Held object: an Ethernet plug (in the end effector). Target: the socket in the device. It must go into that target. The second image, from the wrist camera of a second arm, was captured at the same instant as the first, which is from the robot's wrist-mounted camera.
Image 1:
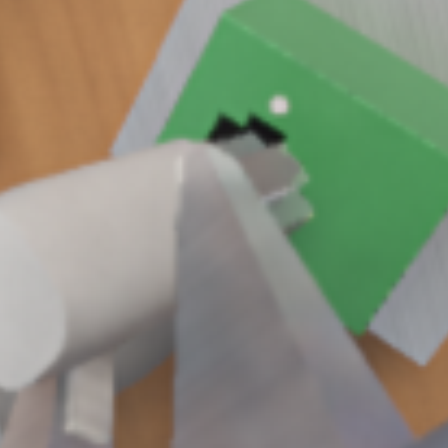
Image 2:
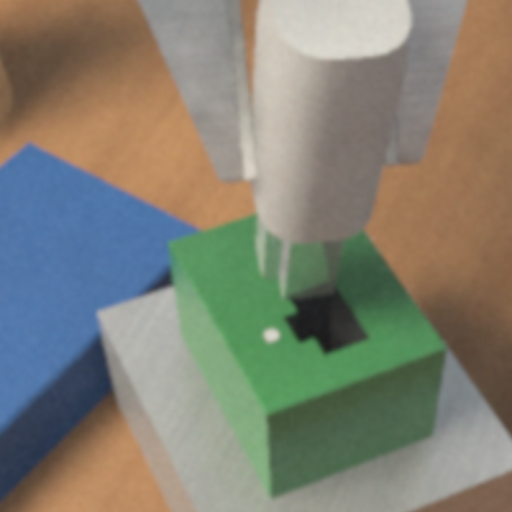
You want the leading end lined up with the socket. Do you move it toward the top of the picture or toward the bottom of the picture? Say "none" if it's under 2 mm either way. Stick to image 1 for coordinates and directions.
none
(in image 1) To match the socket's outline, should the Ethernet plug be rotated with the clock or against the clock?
against
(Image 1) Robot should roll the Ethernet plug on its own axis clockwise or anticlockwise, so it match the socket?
anticlockwise
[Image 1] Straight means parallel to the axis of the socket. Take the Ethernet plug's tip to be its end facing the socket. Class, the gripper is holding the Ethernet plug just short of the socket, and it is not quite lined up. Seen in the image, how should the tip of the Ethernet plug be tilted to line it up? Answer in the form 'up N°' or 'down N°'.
up 6°
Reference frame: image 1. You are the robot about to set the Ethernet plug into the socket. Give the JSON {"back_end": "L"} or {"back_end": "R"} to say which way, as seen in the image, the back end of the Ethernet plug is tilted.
{"back_end": "L"}
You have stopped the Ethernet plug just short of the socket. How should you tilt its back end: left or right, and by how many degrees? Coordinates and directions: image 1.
Right, 11°
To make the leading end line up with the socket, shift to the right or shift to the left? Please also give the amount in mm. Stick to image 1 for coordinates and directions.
5.0 mm left
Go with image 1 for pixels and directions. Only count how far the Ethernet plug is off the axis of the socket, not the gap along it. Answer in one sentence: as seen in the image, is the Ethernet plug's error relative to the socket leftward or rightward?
Its error is rightward.
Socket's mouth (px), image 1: (248, 159)
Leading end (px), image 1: (267, 188)
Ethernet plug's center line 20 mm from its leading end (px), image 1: (165, 229)
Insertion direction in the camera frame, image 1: [0.43, -0.28, 0.86]
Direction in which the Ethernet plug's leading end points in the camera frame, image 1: [0.60, -0.15, 0.79]
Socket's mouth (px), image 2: (328, 316)
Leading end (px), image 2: (300, 259)
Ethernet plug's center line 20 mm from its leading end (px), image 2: (314, 161)
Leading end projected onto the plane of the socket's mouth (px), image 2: (300, 299)
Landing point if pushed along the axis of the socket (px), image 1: (287, 167)
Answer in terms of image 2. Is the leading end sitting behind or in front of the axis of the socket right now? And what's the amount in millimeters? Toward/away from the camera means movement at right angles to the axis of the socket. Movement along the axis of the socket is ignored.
3.2 mm behind
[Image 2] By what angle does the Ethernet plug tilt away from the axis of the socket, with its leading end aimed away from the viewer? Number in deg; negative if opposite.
12
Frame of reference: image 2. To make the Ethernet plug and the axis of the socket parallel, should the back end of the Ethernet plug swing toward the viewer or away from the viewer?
Away
